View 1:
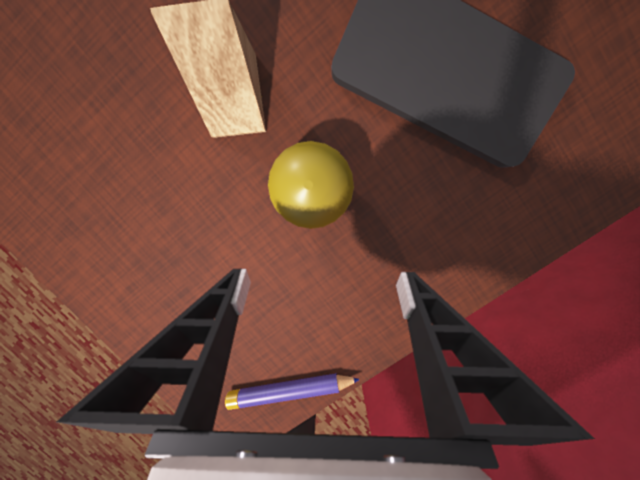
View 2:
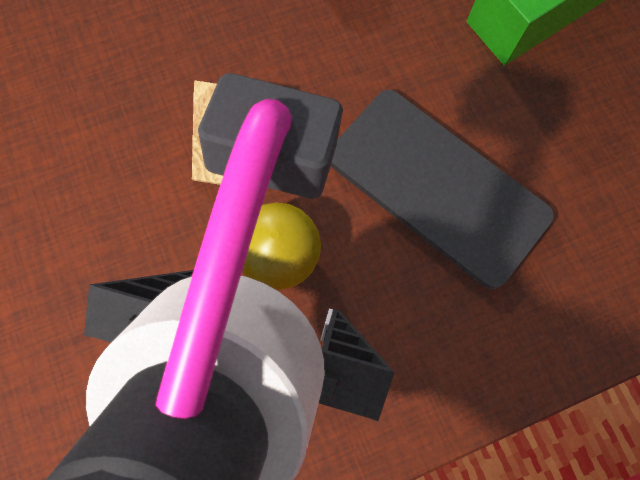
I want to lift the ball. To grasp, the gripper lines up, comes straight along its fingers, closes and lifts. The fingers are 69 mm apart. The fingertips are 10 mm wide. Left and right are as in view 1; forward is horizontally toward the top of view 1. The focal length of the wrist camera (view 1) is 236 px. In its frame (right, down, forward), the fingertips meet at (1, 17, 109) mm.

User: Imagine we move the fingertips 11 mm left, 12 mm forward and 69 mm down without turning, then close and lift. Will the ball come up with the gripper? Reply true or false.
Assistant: false

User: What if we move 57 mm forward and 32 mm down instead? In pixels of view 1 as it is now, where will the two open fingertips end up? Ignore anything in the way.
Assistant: (261, 158) and (386, 159)

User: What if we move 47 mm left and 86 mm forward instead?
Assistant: (118, 69) and (290, 70)

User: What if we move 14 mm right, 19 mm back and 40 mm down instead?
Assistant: (291, 283) and (399, 285)

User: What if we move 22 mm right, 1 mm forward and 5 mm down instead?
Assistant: (297, 269) and (442, 272)

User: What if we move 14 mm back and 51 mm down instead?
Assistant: (273, 269) and (374, 271)

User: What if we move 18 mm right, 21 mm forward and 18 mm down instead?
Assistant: (291, 226) and (424, 228)

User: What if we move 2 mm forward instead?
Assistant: (248, 271) and (398, 274)

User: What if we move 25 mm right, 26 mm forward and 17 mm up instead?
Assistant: (297, 223) and (485, 227)
